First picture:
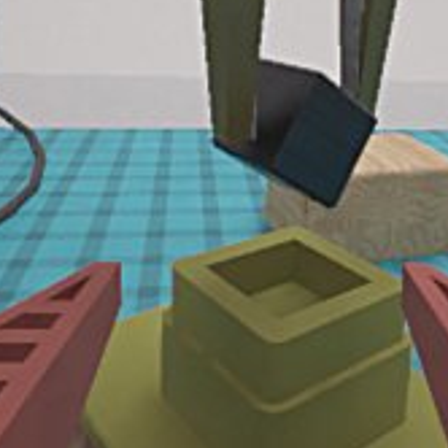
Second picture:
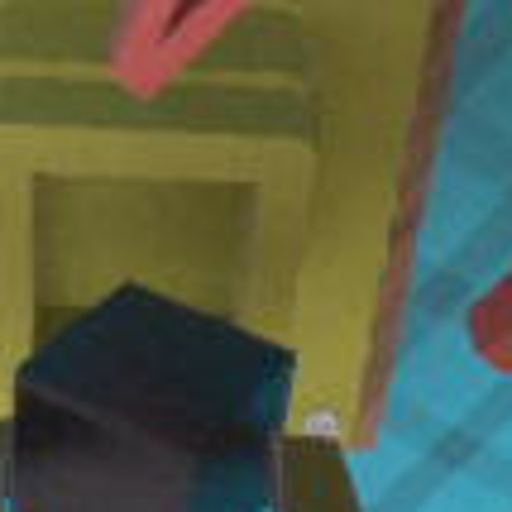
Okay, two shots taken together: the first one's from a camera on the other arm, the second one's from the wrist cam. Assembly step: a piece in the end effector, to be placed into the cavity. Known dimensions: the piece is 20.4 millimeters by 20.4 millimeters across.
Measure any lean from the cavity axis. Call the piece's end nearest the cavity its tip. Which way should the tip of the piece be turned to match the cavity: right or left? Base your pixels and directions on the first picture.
Right

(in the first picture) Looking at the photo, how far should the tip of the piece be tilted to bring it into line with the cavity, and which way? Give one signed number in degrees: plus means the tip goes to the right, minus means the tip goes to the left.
25.3°

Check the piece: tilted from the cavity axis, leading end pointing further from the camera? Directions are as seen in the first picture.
no

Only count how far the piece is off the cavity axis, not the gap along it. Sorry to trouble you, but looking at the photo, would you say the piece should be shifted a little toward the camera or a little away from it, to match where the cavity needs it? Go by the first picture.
away

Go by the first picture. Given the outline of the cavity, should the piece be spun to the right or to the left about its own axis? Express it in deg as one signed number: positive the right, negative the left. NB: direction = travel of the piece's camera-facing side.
1.1
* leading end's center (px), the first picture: (270, 177)
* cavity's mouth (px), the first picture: (287, 273)
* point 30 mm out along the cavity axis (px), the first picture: (294, 139)
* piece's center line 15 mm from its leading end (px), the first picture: (304, 112)
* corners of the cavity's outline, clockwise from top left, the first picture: (204, 266), (294, 238), (373, 281), (278, 319)
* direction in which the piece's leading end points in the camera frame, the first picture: [-0.47, 0.86, -0.21]
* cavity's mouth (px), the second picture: (139, 273)
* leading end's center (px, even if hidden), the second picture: (204, 389)
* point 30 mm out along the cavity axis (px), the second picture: (141, 434)
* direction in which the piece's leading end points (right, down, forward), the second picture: [0.54, -0.49, 0.68]
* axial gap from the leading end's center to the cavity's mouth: 23.2 mm
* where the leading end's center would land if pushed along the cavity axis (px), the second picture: (196, 269)
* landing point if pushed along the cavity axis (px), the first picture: (265, 283)

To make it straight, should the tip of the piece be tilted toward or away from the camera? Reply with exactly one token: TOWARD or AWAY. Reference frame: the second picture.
TOWARD

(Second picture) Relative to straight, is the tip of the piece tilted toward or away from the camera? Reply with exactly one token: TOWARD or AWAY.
AWAY
